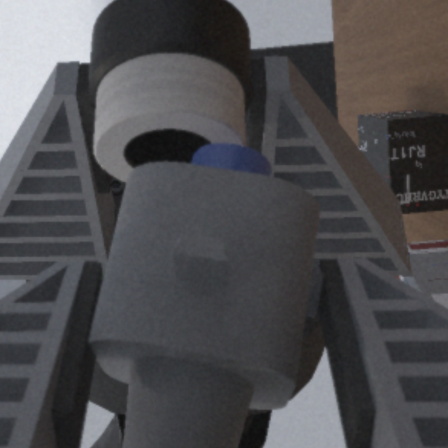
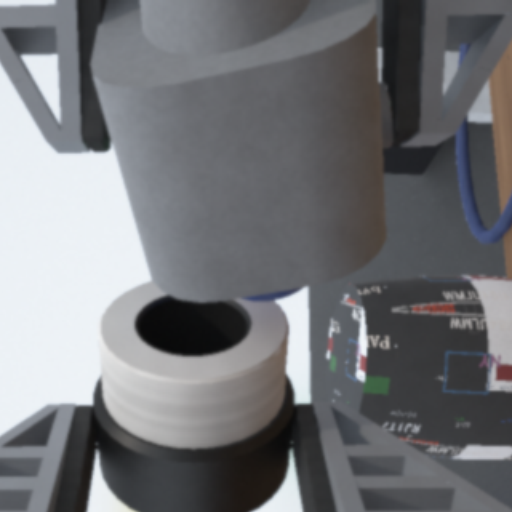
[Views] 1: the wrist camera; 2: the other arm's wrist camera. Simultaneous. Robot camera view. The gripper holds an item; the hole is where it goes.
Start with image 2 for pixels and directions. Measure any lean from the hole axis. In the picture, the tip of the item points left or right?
right
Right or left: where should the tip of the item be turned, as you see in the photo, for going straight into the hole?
left
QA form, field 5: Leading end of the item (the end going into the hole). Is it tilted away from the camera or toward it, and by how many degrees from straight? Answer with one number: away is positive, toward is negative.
5°
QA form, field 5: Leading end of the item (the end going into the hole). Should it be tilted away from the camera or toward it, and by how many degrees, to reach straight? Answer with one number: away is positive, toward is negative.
-5°
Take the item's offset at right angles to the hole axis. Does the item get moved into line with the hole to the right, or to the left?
left
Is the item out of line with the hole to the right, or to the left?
right
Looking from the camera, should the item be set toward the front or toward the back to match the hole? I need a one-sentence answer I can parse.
It should be set toward the front.
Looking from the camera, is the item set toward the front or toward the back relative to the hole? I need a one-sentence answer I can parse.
It is set toward the back.
